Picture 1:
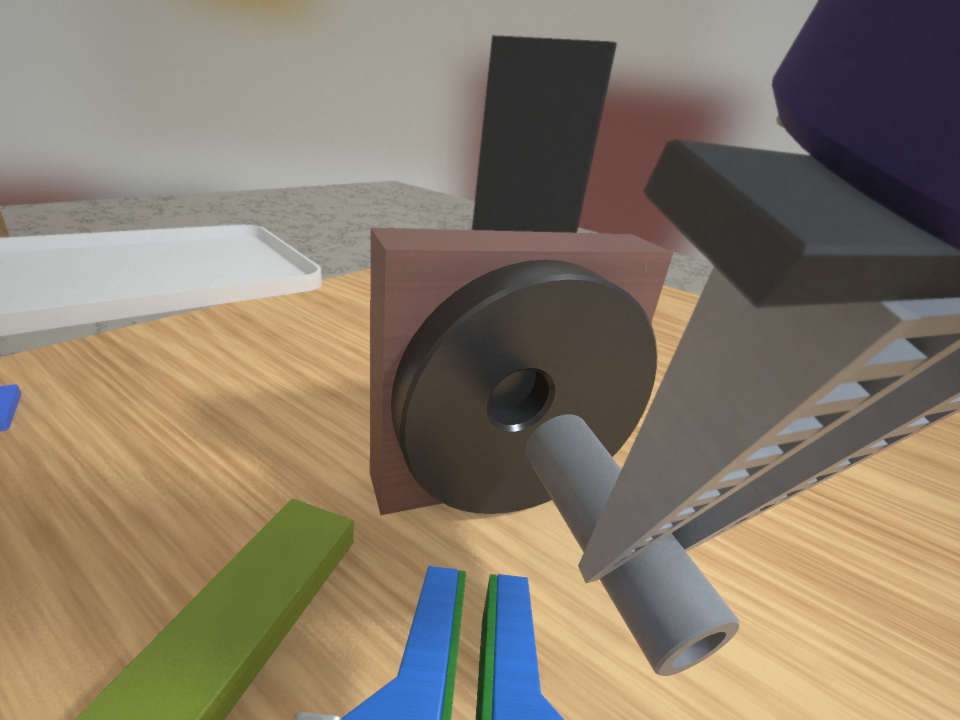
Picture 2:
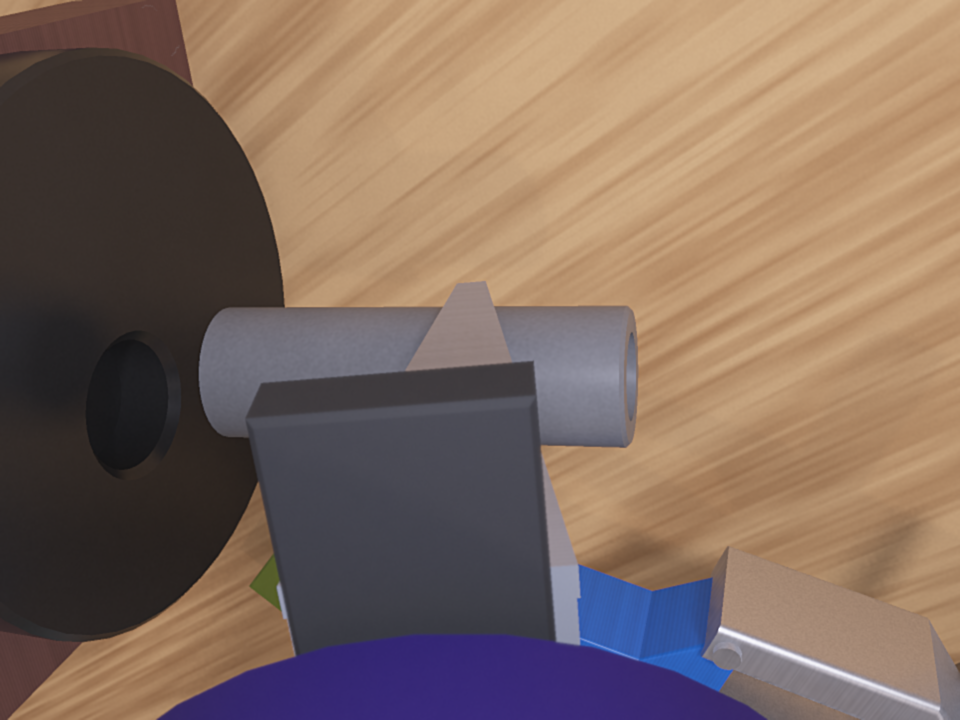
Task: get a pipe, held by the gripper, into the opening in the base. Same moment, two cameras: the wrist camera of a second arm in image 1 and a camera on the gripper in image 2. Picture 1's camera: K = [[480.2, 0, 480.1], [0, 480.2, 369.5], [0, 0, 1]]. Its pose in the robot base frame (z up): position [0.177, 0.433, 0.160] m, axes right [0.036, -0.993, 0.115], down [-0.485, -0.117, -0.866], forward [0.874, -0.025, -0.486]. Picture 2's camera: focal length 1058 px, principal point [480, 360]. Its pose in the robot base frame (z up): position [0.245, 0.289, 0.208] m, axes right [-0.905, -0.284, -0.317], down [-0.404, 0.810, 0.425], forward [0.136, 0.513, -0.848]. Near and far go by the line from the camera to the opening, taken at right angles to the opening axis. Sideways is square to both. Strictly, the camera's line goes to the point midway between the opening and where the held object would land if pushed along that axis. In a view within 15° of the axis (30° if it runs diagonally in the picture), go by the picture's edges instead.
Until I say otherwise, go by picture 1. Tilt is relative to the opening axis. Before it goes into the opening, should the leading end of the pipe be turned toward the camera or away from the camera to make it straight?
away
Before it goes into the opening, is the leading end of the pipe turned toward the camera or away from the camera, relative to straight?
toward
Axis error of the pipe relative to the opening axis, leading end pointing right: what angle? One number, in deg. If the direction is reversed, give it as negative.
+3
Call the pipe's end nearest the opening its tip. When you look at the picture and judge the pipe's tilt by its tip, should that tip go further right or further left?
The tip should go further left.
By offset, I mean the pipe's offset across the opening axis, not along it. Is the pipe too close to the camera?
No.
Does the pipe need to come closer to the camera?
Yes.
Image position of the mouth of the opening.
[521, 400]
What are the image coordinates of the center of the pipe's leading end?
[556, 440]
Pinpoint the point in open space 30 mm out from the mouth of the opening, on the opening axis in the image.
[562, 452]
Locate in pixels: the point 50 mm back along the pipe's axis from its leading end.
[643, 568]
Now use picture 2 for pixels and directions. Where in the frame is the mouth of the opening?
[136, 405]
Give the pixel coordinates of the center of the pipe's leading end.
[231, 372]
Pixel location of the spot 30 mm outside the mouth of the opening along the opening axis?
[280, 416]
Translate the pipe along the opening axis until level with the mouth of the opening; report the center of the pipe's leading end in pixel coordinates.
[146, 366]
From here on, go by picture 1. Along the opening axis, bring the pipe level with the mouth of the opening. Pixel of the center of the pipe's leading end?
[532, 410]
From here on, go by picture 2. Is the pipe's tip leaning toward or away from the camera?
It's leaning toward the camera.
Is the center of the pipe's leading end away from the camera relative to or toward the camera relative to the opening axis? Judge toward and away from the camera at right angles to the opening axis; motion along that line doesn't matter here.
Away
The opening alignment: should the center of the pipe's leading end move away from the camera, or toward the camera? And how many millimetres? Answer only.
Toward, 2 mm
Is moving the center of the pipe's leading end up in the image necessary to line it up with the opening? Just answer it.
No
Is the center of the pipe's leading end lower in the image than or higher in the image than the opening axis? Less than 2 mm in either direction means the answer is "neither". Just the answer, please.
Higher
